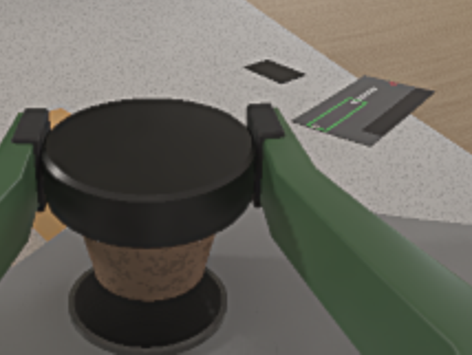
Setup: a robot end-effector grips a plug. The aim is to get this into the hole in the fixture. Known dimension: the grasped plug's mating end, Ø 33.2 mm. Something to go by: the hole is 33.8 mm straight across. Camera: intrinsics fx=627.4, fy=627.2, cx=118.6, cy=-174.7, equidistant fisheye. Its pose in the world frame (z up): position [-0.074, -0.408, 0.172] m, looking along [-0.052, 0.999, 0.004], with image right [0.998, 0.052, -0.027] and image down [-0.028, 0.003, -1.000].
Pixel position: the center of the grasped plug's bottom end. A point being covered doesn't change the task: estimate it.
(149, 265)

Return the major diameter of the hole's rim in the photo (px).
148

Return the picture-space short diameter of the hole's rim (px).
91

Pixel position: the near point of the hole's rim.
(148, 347)

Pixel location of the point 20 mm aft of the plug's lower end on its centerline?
(149, 202)

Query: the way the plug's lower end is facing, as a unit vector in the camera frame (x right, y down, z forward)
[0.02, 1.00, 0.01]

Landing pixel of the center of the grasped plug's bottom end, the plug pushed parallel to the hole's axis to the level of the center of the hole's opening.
(149, 273)

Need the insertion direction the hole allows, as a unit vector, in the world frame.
[0.00, 0.00, -1.00]

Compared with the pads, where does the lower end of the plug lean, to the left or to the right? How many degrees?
0°

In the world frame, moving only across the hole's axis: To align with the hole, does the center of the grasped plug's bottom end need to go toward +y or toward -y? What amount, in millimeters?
10 mm -y

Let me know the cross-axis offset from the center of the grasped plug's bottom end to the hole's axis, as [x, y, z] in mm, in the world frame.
[-0.3, -9.7, 0.0]

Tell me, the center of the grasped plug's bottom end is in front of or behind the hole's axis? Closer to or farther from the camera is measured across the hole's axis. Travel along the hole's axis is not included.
Behind

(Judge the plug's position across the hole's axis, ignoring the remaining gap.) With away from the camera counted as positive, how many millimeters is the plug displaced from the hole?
10 mm

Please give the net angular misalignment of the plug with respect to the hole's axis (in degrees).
1
